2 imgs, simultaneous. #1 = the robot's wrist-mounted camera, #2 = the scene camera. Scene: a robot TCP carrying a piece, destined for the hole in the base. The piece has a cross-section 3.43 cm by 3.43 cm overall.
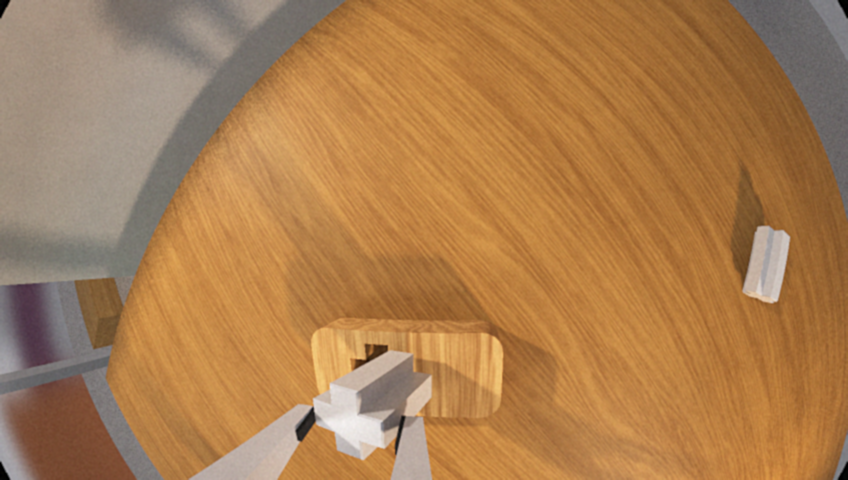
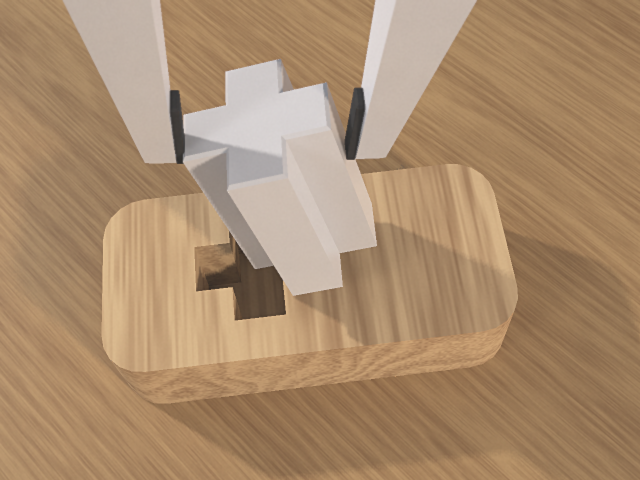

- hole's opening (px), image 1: [378, 371]
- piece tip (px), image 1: [402, 380]
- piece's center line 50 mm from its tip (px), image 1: [350, 420]
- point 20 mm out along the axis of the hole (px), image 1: [366, 385]
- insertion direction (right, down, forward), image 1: [0.18, 0.01, 0.98]
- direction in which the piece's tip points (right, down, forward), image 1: [0.37, 0.06, 0.93]
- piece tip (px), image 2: [314, 237]
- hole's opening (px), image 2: [255, 261]
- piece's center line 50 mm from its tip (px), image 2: [258, 129]
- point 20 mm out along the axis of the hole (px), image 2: [247, 227]
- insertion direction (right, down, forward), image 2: [0.05, 0.48, 0.88]
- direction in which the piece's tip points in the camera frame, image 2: [0.25, 0.49, 0.84]
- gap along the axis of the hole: 9.7 mm
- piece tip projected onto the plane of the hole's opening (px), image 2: [316, 254]
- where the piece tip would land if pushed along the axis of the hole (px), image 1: [406, 373]
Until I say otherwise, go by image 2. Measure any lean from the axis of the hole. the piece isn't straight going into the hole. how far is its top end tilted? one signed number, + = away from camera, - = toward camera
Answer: +3.8°
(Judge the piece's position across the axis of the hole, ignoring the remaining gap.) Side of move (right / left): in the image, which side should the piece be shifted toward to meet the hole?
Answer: Left
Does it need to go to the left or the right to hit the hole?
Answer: left
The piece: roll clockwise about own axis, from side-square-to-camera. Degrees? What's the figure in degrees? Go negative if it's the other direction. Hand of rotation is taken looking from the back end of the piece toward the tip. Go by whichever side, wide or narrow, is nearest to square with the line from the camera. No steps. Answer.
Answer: 19.2
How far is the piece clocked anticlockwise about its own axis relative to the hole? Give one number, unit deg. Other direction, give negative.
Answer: -1.8
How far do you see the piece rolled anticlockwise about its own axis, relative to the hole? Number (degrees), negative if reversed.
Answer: -1.8
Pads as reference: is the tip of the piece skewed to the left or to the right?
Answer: right
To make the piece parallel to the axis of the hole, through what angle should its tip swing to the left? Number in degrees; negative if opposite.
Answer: 11.1
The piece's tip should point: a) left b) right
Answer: a
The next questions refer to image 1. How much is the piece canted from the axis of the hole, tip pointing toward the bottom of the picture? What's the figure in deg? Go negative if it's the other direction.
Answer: 2.6
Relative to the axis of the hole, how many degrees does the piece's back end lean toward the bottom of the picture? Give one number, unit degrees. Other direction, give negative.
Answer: -2.6
